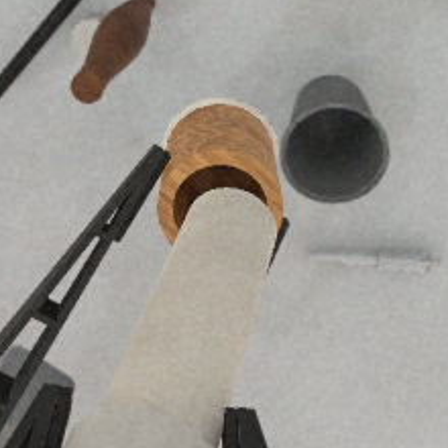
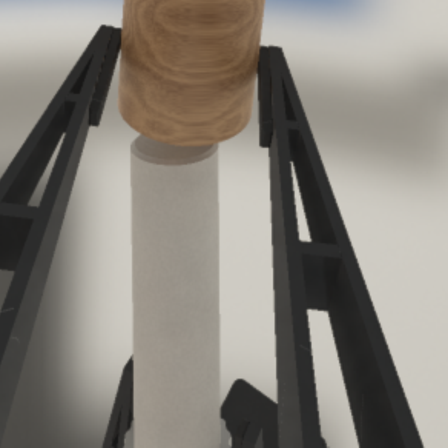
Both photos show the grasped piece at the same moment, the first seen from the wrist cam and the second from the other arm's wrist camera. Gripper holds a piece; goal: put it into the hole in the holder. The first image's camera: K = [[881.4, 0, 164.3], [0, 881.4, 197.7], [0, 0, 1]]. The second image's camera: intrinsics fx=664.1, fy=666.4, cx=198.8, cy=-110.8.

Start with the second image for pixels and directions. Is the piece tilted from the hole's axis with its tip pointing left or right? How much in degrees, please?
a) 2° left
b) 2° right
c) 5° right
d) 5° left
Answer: d

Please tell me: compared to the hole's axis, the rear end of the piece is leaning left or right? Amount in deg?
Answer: 5° right

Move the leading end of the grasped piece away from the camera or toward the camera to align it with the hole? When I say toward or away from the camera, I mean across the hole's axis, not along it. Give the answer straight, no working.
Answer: Toward

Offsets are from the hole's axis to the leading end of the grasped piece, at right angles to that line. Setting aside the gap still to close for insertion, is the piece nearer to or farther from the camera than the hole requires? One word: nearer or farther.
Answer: farther

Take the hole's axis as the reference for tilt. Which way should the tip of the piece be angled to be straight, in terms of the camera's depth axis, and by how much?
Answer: Toward the camera, 13°

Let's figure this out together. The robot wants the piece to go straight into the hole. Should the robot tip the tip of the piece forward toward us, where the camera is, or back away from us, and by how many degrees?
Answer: Forward toward us, 13 degrees.

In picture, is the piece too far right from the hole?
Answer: No

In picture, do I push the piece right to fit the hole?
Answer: Yes
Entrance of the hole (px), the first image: (220, 209)
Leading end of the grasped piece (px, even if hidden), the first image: (232, 225)
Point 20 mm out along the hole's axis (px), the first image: (220, 241)
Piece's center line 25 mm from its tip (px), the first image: (211, 282)
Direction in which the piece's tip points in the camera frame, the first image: [0.25, -0.49, 0.83]
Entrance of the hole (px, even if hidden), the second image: (184, 102)
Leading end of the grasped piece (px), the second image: (174, 141)
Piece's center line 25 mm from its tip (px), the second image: (175, 235)
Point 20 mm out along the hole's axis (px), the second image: (178, 170)
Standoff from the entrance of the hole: 13.3 mm
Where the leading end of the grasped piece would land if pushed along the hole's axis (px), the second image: (178, 96)
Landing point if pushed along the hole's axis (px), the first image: (231, 205)

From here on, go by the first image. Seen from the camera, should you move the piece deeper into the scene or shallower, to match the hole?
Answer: Deeper

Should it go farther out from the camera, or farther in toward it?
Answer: Farther out from the camera, 1.2 mm.
